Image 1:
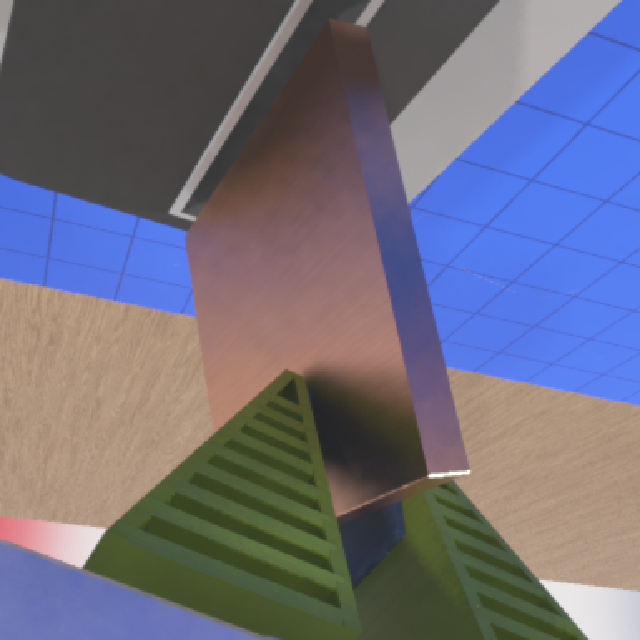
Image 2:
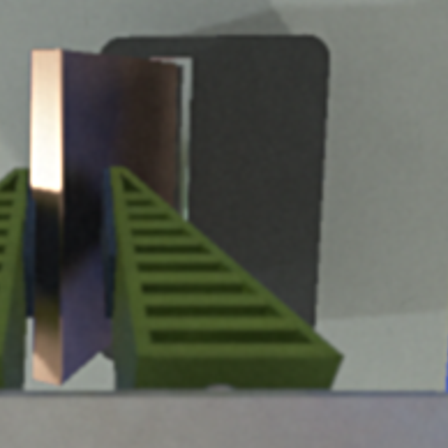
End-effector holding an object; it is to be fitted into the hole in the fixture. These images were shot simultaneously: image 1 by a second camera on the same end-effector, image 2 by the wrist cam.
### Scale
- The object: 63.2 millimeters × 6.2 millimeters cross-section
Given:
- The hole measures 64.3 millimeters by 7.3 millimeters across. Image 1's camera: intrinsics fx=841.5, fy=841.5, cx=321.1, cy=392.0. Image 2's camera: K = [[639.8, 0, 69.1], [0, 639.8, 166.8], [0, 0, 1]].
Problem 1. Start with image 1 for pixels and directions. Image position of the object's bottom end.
(259,148)
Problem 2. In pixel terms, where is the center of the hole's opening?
(259,124)
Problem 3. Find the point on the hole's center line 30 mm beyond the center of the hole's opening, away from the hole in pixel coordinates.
(246,275)
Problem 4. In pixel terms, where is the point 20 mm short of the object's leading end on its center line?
(278,254)
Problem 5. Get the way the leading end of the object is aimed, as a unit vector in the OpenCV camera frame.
[-0.18, -0.95, 0.27]
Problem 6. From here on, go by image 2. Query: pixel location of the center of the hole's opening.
(167,180)
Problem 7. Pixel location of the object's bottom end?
(163,178)
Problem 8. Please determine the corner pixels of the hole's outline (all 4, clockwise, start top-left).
(156,65), (183,65), (177,291), (151,290)
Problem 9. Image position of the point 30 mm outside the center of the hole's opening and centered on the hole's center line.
(156,199)
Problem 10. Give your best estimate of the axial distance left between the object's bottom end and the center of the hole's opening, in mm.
4
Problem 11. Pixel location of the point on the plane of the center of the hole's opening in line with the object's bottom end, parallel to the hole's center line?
(164,176)
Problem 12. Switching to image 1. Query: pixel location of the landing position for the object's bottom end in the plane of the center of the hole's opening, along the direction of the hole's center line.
(261,129)
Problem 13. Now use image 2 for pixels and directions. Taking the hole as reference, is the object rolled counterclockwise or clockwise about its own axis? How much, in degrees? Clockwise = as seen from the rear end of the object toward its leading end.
0°
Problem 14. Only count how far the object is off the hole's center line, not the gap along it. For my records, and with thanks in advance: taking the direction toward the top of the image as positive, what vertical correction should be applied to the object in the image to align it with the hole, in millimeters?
-1 mm
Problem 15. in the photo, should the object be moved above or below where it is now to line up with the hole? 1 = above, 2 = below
2
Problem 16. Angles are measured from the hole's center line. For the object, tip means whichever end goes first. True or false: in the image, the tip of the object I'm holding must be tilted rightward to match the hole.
False
